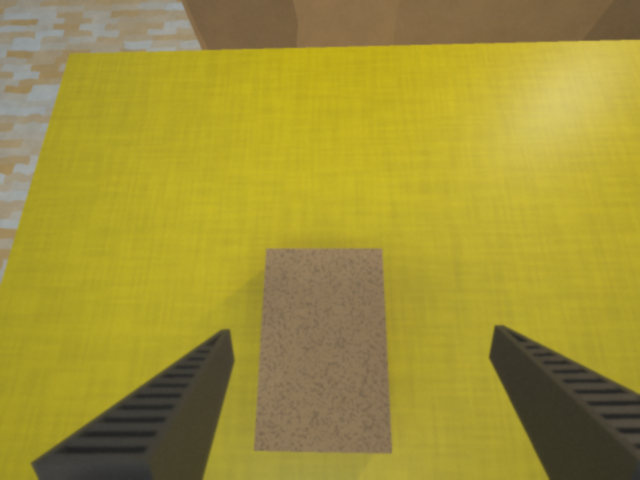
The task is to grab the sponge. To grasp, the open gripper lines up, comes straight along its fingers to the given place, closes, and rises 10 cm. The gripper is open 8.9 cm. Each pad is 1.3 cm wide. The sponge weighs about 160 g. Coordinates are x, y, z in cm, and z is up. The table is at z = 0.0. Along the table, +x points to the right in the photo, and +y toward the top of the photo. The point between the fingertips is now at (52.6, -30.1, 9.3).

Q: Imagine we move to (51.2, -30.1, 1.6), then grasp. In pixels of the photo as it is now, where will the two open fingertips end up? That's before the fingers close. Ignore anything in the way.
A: (243, 348) and (403, 346)

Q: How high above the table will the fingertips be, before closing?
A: 1.6 cm

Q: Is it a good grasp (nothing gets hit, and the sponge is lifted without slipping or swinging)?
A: Yes.
